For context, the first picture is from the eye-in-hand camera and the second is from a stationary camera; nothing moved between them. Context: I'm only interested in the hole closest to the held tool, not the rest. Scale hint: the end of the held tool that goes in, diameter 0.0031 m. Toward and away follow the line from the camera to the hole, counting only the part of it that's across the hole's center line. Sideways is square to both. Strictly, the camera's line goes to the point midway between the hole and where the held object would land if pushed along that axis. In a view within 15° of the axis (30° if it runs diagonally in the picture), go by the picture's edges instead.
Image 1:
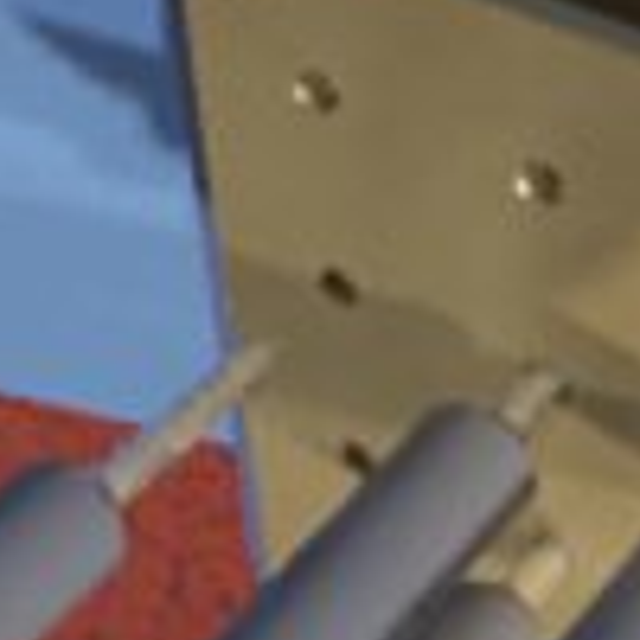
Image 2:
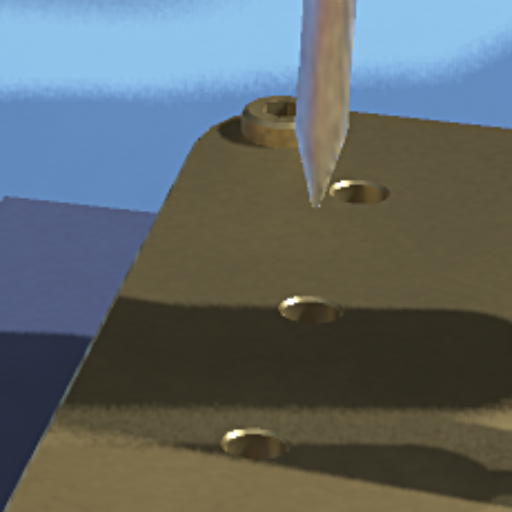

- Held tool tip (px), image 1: (282, 340)
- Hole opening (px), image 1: (337, 287)
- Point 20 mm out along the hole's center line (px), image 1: (169, 450)
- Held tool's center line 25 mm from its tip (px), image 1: (58, 528)
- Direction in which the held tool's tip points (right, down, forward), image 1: [0.53, -0.46, 0.71]
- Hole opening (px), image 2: (311, 309)
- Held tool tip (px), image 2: (315, 206)
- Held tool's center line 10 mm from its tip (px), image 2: (327, 42)
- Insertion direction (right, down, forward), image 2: [-0.07, 0.87, 0.49]
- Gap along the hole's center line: 6.7 mm
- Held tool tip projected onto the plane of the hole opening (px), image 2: (311, 309)
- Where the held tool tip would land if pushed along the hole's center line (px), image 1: (337, 287)
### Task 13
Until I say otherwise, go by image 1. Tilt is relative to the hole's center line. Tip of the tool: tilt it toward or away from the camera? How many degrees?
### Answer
Toward, 5°
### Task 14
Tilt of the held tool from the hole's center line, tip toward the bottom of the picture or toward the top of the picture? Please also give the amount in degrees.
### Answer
Down, 3 deg
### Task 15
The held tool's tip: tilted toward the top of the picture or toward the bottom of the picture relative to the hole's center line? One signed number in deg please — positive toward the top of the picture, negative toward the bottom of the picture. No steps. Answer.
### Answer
-3
